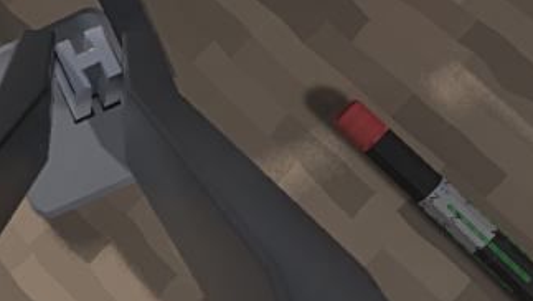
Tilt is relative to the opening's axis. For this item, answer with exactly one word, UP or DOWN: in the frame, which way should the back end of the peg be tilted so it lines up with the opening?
DOWN

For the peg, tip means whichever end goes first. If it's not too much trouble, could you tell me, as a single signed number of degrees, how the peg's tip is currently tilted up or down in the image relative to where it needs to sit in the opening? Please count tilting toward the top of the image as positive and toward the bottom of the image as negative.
-11°

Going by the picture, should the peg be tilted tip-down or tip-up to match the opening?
tip-up

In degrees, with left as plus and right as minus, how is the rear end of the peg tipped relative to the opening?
-12°

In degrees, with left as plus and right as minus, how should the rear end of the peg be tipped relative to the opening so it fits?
+12°

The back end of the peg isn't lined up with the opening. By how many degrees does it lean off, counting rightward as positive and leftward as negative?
+12°

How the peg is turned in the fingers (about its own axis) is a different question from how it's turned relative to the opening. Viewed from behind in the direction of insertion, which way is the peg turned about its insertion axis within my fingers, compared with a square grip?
Anticlockwise

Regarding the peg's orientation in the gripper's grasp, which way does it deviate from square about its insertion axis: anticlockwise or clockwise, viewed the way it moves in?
Anticlockwise

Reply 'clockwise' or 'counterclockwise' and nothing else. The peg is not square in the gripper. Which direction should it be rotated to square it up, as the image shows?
clockwise
